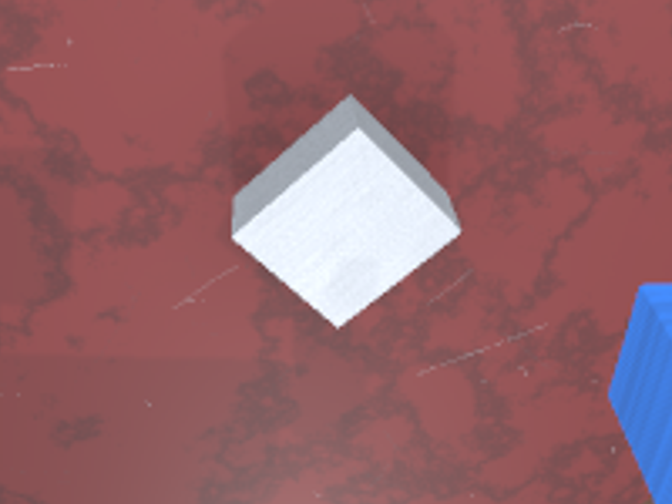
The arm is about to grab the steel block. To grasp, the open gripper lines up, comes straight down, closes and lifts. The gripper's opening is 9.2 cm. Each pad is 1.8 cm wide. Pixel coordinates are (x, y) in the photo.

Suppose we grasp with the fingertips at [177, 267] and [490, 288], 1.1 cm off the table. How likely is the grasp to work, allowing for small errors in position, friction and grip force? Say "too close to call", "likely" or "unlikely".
unlikely
